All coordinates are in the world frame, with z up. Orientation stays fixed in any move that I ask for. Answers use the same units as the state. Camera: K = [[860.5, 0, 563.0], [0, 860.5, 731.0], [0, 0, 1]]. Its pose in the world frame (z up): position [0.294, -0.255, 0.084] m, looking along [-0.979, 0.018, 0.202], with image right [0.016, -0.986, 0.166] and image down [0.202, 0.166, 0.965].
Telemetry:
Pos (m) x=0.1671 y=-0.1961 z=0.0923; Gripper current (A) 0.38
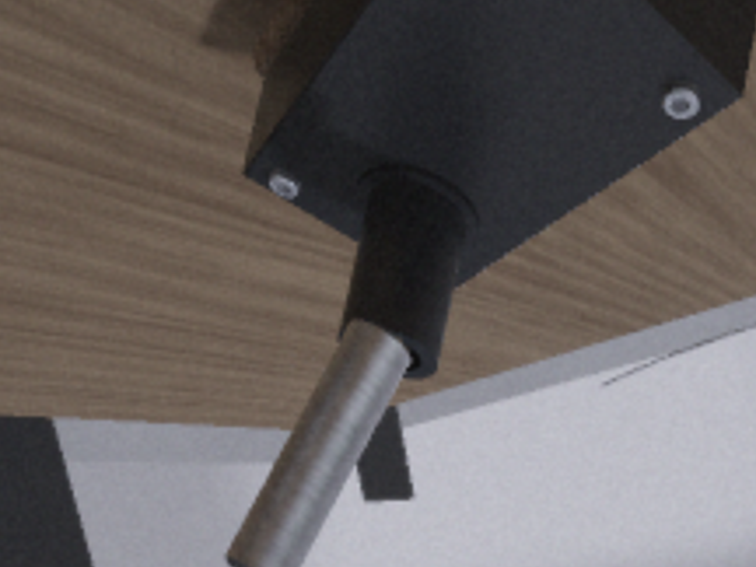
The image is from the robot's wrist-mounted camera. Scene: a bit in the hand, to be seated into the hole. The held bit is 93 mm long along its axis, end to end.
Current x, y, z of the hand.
x=0.1671 y=-0.1961 z=0.0923
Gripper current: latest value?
0.38 A
